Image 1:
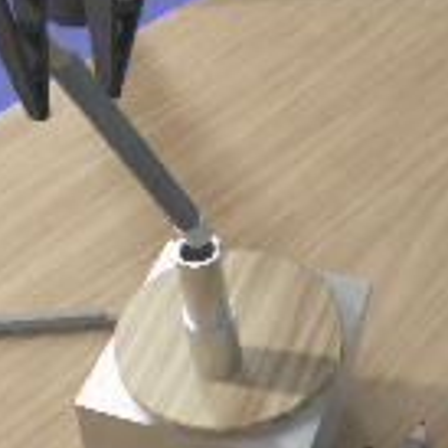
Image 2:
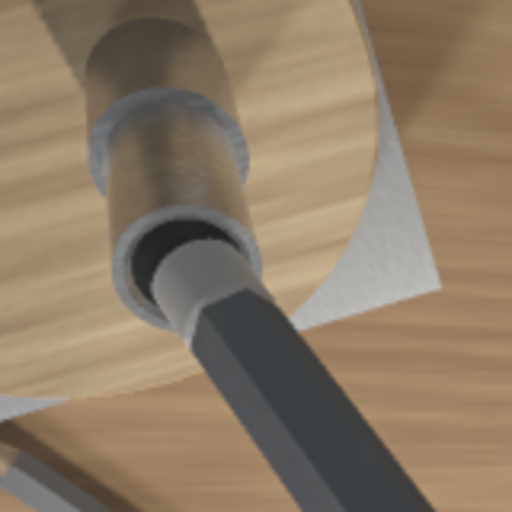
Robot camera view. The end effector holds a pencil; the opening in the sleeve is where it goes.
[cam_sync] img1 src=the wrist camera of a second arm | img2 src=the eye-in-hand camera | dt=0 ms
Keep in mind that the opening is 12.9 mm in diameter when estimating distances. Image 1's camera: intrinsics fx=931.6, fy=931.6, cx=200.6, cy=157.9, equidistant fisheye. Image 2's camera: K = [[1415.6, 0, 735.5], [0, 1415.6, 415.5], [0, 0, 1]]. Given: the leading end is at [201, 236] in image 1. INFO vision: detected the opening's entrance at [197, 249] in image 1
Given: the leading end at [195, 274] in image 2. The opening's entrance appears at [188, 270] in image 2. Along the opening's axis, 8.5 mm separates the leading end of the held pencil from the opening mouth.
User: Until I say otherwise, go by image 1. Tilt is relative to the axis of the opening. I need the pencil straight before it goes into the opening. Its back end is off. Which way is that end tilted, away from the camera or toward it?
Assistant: Toward the camera.
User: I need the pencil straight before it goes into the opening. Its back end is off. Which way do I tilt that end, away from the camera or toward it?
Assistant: Away from the camera.
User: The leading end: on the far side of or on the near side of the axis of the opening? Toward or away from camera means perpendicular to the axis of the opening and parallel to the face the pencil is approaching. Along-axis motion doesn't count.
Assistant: Near side
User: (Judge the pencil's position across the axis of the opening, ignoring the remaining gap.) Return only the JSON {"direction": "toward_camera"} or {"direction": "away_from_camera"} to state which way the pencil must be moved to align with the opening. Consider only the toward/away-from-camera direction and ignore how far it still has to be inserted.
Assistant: {"direction": "away_from_camera"}
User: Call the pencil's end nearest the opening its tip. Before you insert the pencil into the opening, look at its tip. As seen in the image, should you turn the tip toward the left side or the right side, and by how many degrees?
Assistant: The left side, 20 degrees
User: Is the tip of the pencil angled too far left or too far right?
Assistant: Too far right
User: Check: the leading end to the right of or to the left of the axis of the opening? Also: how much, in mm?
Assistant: Right, 2.2 mm
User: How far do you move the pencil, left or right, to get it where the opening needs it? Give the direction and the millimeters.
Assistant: 2.2 mm left
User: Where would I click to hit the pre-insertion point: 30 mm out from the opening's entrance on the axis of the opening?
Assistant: [186, 188]
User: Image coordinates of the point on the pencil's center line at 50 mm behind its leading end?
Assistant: [133, 152]
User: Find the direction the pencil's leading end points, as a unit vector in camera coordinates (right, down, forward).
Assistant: [0.44, 0.60, 0.67]
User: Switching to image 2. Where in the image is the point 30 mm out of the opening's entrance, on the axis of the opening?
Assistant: [209, 394]
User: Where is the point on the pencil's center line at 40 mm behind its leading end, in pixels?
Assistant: [355, 492]
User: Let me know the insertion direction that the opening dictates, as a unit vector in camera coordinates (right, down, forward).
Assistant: [-0.37, -0.51, 0.77]
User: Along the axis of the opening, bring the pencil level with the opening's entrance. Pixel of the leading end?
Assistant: [190, 242]
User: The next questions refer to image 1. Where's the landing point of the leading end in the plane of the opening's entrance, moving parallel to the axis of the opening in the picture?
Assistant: [204, 253]
